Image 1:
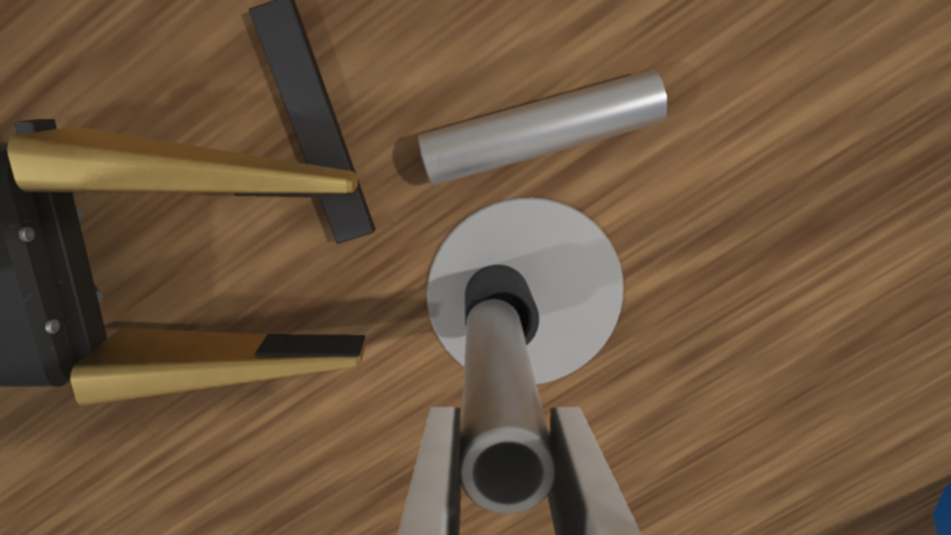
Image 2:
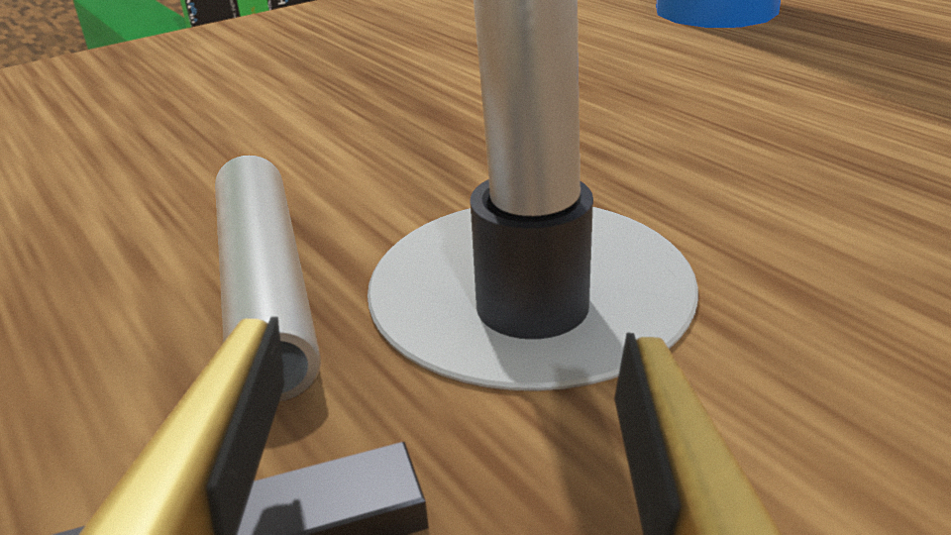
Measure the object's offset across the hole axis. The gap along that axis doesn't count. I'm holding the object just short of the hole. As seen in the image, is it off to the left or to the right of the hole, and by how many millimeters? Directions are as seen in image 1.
To the left, 3.7 mm
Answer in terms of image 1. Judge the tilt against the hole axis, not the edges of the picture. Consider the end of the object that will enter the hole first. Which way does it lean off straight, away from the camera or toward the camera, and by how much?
Away from the camera, 2°
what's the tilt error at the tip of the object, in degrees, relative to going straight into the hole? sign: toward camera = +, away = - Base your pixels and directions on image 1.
-2°
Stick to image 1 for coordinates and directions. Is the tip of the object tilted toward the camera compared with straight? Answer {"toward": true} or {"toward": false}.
{"toward": false}
